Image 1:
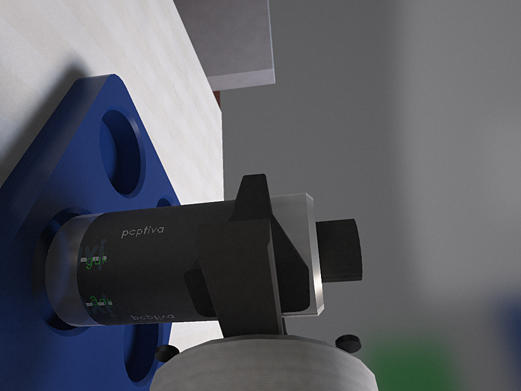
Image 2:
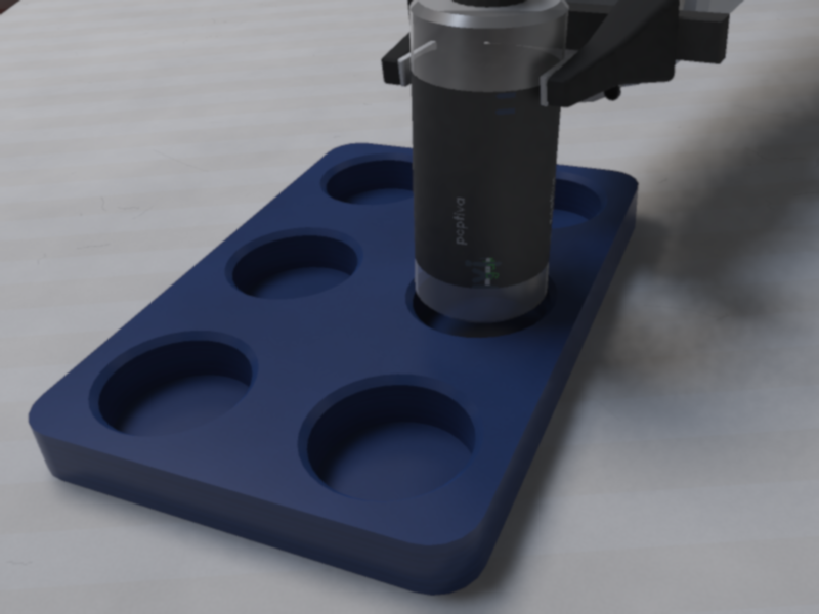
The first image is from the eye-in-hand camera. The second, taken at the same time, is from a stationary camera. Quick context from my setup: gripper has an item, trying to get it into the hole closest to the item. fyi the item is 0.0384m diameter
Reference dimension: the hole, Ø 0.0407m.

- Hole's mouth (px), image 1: (79, 269)
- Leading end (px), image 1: (81, 269)
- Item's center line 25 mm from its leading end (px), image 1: (147, 264)
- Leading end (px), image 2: (480, 289)
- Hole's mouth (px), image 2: (480, 293)
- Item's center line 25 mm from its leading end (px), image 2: (482, 213)
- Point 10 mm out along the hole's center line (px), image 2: (479, 264)
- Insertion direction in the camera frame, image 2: [0.07, 0.83, 0.55]
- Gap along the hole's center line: 1.1 mm
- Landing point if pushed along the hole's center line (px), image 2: (480, 292)
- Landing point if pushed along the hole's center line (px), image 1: (78, 269)
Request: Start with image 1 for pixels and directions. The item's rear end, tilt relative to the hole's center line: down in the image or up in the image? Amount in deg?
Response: 0°
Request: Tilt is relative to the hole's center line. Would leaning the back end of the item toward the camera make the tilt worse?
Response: Yes
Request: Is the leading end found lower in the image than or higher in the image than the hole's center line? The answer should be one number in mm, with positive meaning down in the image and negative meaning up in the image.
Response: +0.1
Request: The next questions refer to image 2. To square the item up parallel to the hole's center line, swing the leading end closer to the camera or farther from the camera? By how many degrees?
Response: 1° farther
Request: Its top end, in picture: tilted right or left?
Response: right
